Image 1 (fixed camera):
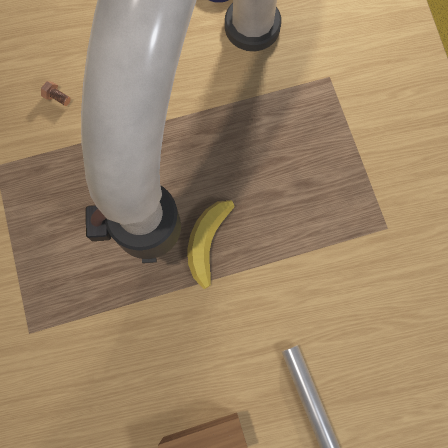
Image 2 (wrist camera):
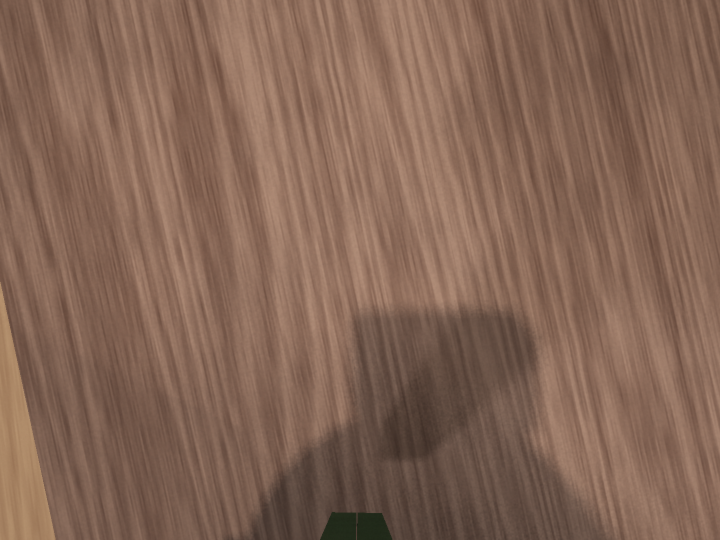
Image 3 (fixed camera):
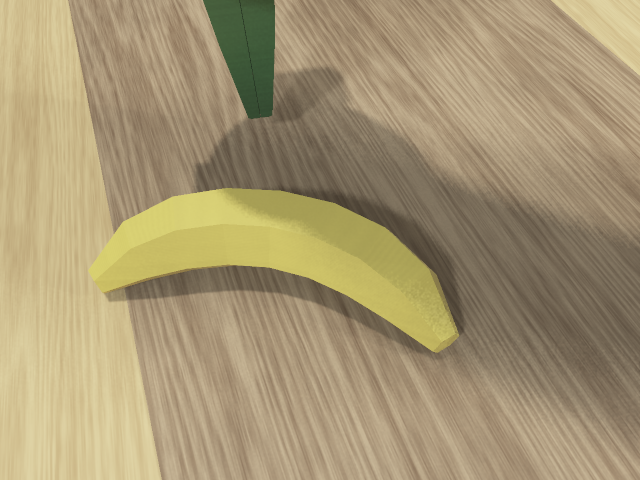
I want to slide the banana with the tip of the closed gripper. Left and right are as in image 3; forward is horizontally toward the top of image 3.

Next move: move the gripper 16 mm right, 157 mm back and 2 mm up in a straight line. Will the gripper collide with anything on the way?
Yes.
